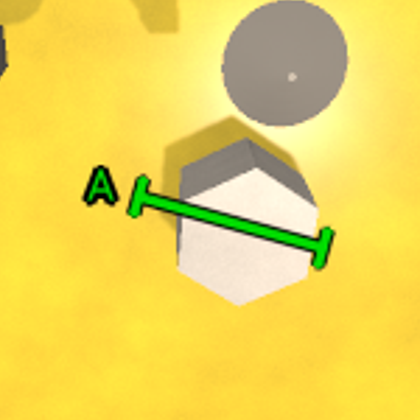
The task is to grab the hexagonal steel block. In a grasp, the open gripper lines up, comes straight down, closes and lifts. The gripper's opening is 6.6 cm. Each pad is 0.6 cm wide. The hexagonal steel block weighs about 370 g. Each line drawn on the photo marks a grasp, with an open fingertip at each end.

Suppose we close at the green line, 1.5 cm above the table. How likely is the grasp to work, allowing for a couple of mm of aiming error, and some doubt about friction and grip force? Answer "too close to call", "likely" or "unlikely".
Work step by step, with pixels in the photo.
Open fingertips: (138, 196) and (322, 248)
Way in: clear.
The fingers overlap it by 1.5 cm from their tips.
Width at the pads: 4.4 cm
Once gripped, the pads press on it about 10° from head-on.
Weight: about 370 g
Center of mass: (242, 221), 0.1 cm horizontally from the middle of where it's gripped
The pads can hold that.
Answer: likely
